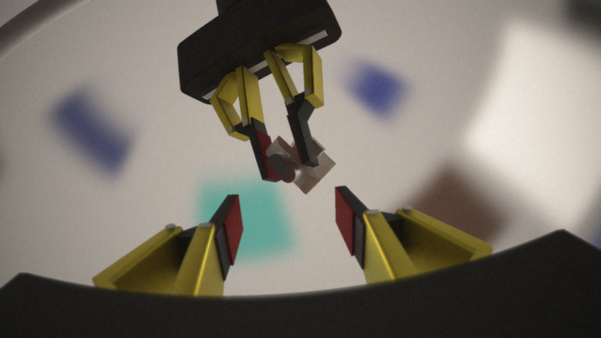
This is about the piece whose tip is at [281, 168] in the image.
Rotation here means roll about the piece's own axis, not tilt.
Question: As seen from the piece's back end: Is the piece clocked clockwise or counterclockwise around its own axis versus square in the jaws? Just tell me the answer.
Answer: clockwise
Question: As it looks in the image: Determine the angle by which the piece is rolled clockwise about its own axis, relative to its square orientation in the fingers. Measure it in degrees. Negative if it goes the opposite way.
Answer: -25
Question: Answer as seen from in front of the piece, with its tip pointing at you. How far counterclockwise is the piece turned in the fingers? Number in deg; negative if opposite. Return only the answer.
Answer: 25
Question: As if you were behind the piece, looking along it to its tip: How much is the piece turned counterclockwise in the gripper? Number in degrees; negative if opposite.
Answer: -25
